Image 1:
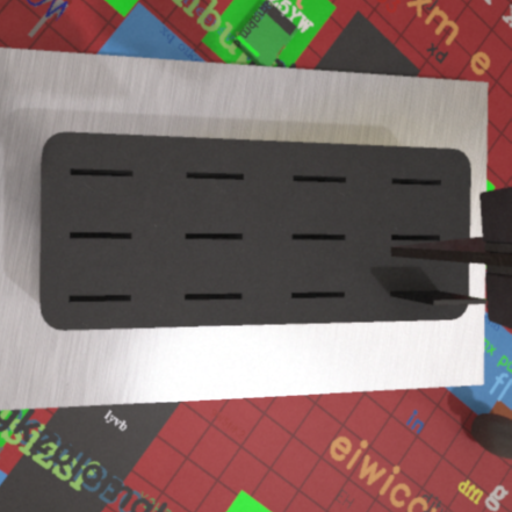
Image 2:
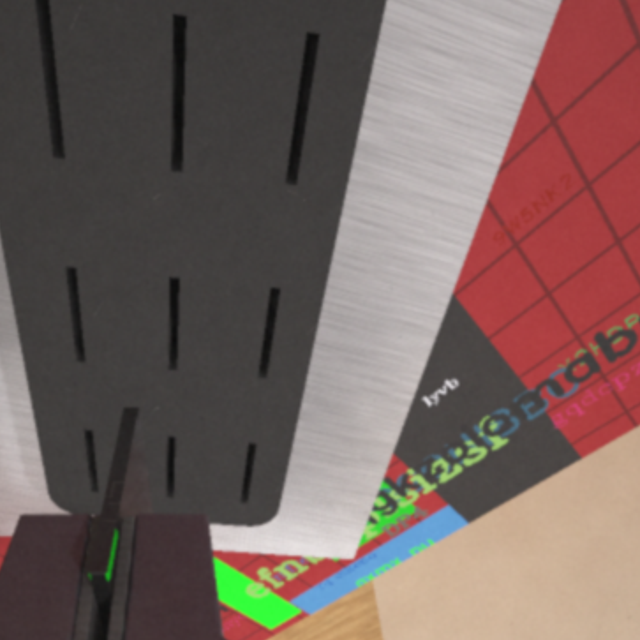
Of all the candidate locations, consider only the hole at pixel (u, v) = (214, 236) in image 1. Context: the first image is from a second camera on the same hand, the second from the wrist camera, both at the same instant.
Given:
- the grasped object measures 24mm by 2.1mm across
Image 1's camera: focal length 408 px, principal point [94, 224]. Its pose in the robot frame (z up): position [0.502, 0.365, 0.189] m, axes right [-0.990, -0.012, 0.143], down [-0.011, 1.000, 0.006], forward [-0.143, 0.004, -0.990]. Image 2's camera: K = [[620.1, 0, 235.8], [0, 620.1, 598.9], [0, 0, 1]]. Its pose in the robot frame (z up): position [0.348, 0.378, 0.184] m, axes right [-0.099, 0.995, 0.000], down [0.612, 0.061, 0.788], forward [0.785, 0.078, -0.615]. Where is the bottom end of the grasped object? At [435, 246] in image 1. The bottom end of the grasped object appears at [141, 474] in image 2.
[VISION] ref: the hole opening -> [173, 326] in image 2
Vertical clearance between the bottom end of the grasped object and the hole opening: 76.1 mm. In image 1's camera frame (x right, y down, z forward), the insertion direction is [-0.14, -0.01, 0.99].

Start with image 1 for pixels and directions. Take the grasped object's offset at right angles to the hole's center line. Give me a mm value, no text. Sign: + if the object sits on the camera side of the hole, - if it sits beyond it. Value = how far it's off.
-17.0

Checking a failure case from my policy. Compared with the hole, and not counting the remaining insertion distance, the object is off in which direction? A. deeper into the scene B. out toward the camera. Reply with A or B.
A

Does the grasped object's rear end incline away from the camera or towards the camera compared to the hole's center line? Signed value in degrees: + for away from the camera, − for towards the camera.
2

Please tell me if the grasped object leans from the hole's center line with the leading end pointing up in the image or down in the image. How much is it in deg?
Down, 1 degree

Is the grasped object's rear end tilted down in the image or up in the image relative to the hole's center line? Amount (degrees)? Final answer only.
Up, 1 degree

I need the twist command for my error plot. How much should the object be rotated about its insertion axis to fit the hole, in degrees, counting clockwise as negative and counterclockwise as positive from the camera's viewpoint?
-6°

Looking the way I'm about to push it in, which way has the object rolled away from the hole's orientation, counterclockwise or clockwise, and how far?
Counterclockwise, 6°.

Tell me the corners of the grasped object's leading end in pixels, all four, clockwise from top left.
[389, 246], [478, 236], [479, 245], [390, 256]

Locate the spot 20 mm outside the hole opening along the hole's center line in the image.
[239, 238]

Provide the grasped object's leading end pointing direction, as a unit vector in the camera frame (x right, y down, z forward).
[-0.18, 0.00, 0.98]

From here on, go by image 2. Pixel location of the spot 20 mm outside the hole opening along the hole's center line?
[168, 371]

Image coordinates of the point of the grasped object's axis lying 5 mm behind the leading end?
[137, 495]

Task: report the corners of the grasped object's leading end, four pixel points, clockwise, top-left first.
[123, 406], [138, 406], [155, 531], [143, 531]

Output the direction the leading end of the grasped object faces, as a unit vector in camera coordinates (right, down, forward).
[0.00, -0.76, 0.65]

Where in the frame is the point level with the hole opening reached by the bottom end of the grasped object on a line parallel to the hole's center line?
[172, 255]

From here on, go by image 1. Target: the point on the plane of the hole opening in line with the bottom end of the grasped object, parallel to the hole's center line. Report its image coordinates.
[254, 235]
